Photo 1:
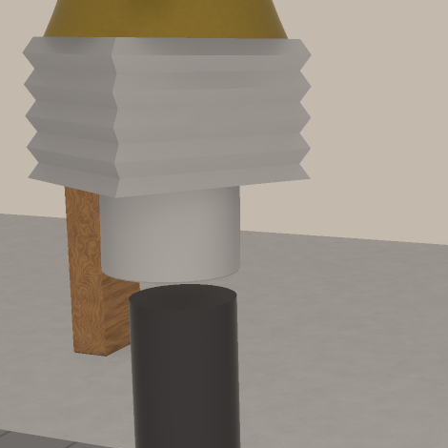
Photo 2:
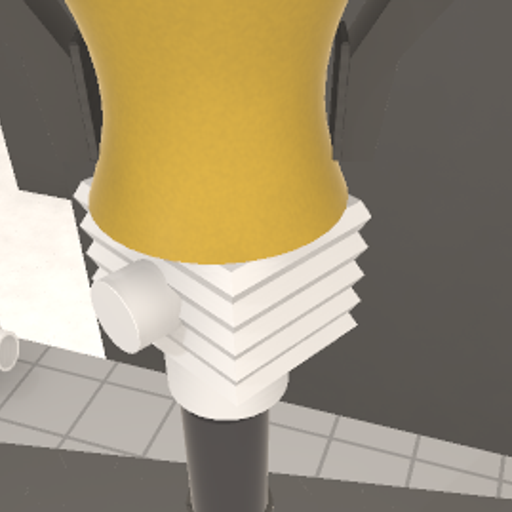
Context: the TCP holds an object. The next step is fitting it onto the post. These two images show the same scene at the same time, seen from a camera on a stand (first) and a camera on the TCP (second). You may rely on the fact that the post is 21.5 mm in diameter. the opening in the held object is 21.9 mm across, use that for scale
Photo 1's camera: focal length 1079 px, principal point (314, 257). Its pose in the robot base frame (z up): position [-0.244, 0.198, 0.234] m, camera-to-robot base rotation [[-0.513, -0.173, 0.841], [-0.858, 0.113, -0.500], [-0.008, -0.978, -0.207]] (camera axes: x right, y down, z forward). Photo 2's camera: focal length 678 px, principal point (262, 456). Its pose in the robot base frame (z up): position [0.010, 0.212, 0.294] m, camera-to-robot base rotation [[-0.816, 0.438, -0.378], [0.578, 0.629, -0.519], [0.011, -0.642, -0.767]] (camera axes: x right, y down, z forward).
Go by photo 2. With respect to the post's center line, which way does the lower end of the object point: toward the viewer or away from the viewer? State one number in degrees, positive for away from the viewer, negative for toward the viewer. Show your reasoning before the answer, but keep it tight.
Lower end at (228, 378)
50 mm back along its center line: (217, 161)
If it were straight, that would be at (220, 163)
The difference has a component of 2.4 px away from the viewer
At about 2.85 px/mm, that's 2.4 / 2.85 = 0.8 mm
Its back end leans asin(0.8 / 50) = 1° that way, so its lower end points toward the viewer
Answer: -1
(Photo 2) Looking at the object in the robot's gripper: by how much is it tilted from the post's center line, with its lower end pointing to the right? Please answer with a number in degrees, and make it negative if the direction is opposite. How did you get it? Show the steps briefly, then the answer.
Lower end at (228, 378)
50 mm back along its center line: (217, 161)
If it were straight, that would be at (220, 163)
The difference has a component of 2.8 px to the left
At about 5.85 px/mm, that's 2.8 / 5.85 = 0.5 mm
Its back end leans asin(0.5 / 50) = 1° that way, so its lower end points to the right
Answer: 1
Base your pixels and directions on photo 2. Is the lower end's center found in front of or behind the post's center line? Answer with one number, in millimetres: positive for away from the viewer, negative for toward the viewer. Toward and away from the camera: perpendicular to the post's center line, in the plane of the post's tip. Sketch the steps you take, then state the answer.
Photo 2: lower end at (228, 378), post at (224, 390)
Photo 1: lower end at (171, 268), post at (183, 296)
Let g be the gap along the axis, d the offset away from photo 2's camera, and s the offset to the right in photo 2
s ≈ 1.0 mm
In photo 2 it looks 2.9 mm out along the axis: 0.71 g + 0.7 d = 2.9
In photo 1 it looks -2.1 mm across the axis (right is positive): 0.99 d - 0.14 s = -2.1
Solving: g = 6.0 mm, d = -2.0 mm
Answer: -2.0
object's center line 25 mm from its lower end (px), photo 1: (169, 142)
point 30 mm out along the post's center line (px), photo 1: (177, 146)
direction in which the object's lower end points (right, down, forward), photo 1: [-0.01, 0.98, 0.20]
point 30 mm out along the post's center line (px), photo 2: (219, 284)
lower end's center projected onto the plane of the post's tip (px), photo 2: (229, 396)
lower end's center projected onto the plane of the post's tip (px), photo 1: (172, 297)
